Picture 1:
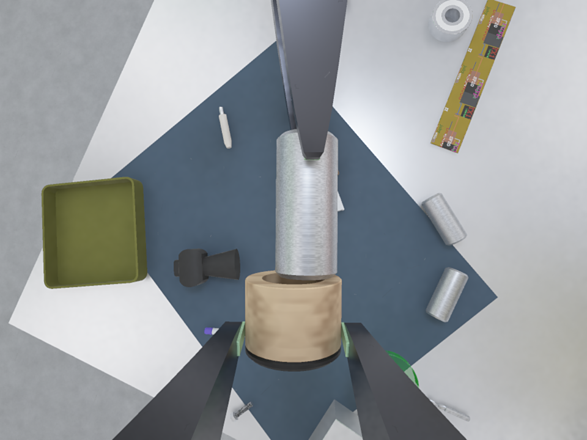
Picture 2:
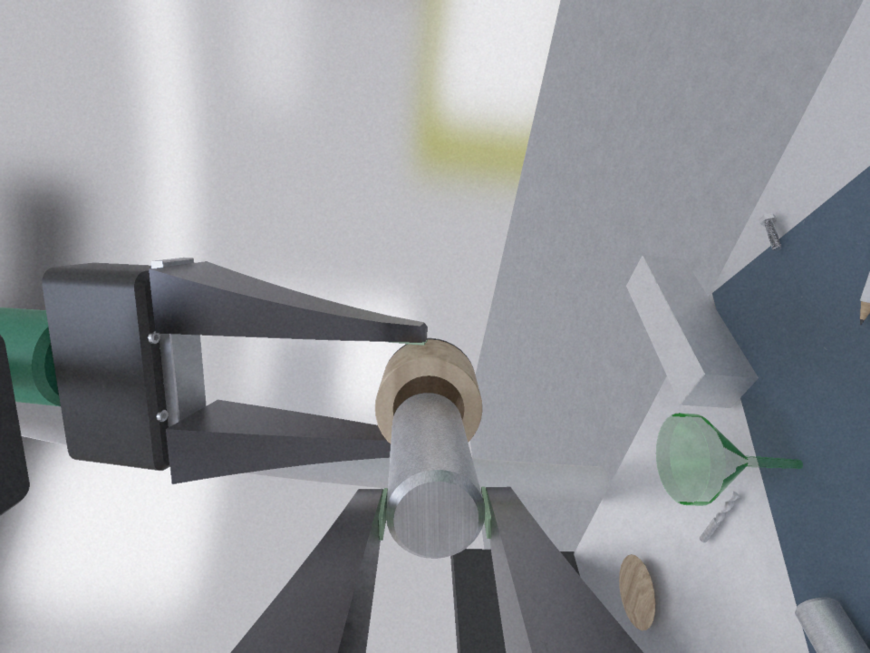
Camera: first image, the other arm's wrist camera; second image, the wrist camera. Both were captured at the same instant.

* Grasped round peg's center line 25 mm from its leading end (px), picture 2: [430, 457]
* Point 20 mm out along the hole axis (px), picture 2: [428, 433]
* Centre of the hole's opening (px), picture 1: [293, 277]
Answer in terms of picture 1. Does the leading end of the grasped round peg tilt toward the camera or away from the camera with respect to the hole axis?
Toward
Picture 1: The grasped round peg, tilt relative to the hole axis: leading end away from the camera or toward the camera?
Toward
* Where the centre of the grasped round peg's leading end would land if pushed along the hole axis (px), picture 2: [427, 423]
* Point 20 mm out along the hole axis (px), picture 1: [293, 228]
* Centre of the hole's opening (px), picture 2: [428, 409]
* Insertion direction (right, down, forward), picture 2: [0.00, -0.22, 0.98]
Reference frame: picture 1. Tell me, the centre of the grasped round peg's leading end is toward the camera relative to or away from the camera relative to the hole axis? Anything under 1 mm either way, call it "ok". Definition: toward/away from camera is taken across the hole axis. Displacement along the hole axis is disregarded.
ok
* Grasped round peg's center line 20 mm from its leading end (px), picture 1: [306, 226]
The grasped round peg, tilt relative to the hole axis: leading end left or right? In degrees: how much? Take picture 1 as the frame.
0°
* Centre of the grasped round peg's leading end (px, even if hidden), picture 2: [427, 423]
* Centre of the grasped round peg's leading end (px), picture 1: [306, 276]
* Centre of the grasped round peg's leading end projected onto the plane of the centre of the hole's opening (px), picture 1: [306, 278]
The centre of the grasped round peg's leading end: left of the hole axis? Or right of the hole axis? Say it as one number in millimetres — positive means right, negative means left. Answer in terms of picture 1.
+5
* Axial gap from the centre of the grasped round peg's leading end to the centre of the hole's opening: 1 mm
